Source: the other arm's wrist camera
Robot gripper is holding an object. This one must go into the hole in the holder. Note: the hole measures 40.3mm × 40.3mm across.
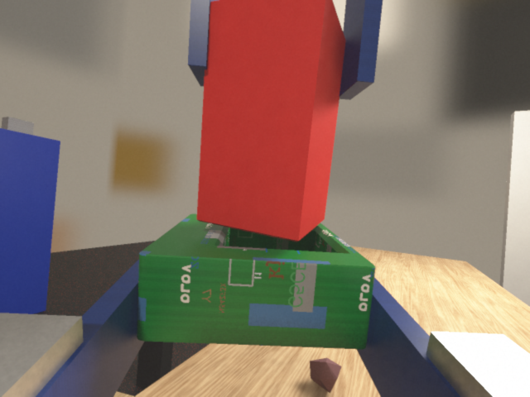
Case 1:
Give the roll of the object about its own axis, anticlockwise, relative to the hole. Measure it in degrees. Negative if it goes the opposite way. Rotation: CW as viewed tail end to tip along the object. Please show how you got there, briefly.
Across its tip, its midline runs from [226, 213] to [311, 229]
Matched to the hole, that would run from [219, 217] to [312, 224]
So it's rolled about 26° clockwise
Final answer: -26
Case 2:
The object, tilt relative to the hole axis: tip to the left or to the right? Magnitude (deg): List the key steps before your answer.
Tip at [266, 221]
50 mm back along its center line: [278, 89]
If it were straight, that would be at [276, 91]
The difference has a component of 2.2 px to the right
At about 2.67 px/mm, that's 2.2 / 2.67 = 0.8 mm
Its tail end leans asin(0.8 / 50) = 1° that way, so its tip points to the left
Final answer: 1° left
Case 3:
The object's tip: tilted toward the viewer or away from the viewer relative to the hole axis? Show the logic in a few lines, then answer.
Tip at [266, 221]
50 mm back along its center line: [278, 89]
If it were straight, that would be at [276, 91]
The difference has a component of 1.8 px toward the viewer
At about 0.76 px/mm, that's 1.8 / 0.76 = 2.4 mm
Its tail end leans asin(2.4 / 50) = 3° that way, so its tip points away from the viewer
Final answer: away
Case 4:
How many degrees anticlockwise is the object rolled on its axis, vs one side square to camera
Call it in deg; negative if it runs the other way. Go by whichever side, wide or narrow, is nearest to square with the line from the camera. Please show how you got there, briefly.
Across its tip, its midline runs from [226, 213] to [311, 229]
Square to the camera, that would run from [219, 216] to [312, 225]
So it's rolled about 22° clockwise
Final answer: -22
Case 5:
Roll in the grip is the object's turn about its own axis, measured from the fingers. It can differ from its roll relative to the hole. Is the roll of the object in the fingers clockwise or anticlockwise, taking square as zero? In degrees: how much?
26° clockwise
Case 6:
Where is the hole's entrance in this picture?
[277, 233]
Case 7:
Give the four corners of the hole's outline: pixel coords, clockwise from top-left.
[230, 221], [315, 226], [342, 251], [221, 244]
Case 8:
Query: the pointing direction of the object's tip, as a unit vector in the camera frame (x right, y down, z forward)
[-0.09, 0.98, 0.15]
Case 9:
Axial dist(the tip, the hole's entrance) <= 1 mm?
no
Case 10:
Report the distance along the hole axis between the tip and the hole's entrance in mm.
5.0 mm
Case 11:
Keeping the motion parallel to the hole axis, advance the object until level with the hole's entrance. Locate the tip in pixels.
[265, 233]
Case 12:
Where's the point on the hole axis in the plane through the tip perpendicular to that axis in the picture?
[278, 221]
